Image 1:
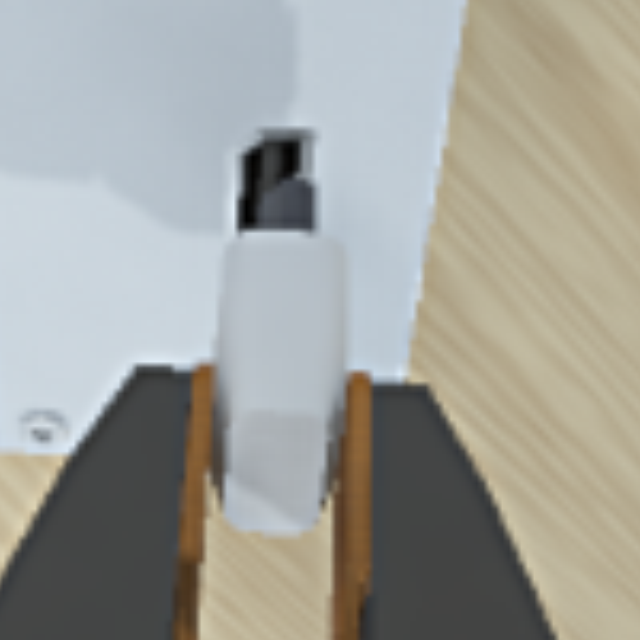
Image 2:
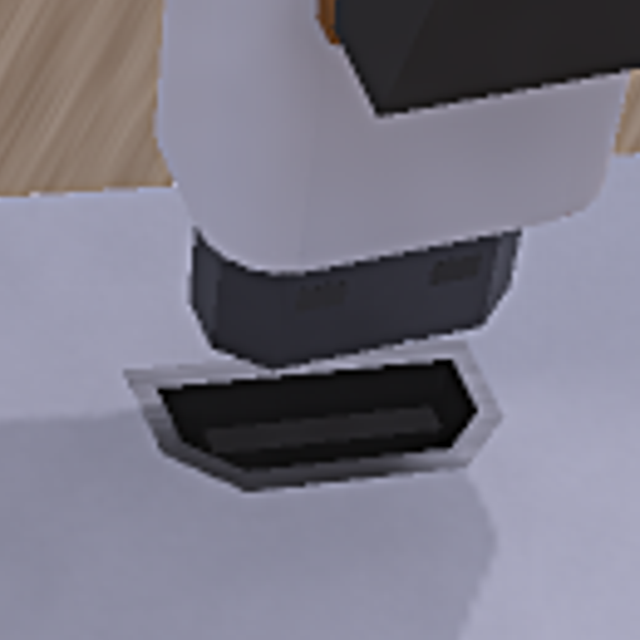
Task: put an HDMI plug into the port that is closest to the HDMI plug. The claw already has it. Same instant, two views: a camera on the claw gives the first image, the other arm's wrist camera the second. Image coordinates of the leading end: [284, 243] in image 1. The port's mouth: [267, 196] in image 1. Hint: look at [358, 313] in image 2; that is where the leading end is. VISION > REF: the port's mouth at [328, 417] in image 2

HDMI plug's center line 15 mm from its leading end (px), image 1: [279, 361]
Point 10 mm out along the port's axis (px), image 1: [263, 283]
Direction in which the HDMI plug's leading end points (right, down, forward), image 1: [0.06, -0.69, 0.72]
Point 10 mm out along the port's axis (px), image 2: [385, 248]
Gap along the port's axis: 4.5 mm
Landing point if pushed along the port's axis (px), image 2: [333, 387]
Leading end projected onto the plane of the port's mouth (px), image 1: [285, 205]
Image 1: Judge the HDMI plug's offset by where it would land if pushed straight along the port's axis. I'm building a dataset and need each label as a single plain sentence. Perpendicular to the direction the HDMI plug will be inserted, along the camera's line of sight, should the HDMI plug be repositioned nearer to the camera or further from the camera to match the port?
It should be repositioned nearer to the camera.
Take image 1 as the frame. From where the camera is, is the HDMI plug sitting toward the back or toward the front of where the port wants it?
back
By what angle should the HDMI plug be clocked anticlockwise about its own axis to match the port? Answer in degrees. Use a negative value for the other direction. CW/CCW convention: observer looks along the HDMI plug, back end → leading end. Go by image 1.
0.0
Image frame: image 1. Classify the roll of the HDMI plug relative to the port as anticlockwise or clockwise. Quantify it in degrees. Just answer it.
0.0 degrees
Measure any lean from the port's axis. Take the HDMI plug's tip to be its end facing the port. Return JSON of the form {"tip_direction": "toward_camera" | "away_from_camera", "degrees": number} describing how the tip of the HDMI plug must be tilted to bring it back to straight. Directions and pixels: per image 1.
{"tip_direction": "toward_camera", "degrees": 8.7}
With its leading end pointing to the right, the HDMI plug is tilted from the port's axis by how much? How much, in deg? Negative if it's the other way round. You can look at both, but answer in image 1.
0.3
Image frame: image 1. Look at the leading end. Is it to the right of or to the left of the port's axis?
Right
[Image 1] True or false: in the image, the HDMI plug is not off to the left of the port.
True
